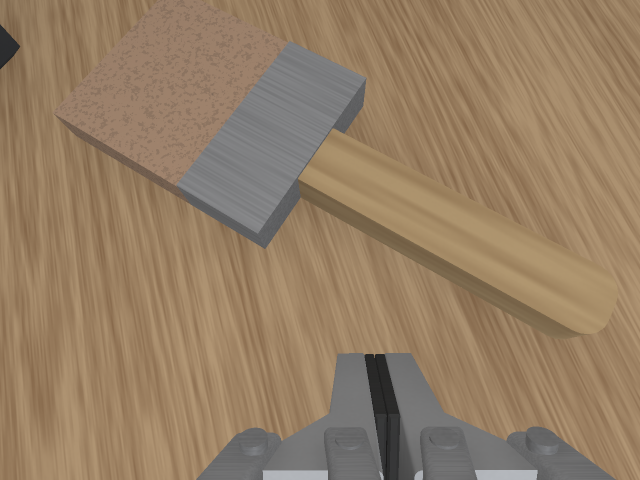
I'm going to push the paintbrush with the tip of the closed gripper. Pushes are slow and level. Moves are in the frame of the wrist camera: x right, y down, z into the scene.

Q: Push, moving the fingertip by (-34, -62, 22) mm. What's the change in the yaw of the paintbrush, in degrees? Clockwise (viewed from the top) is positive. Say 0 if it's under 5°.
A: 16

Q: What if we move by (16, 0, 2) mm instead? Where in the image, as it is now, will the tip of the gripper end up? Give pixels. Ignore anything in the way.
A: (441, 382)
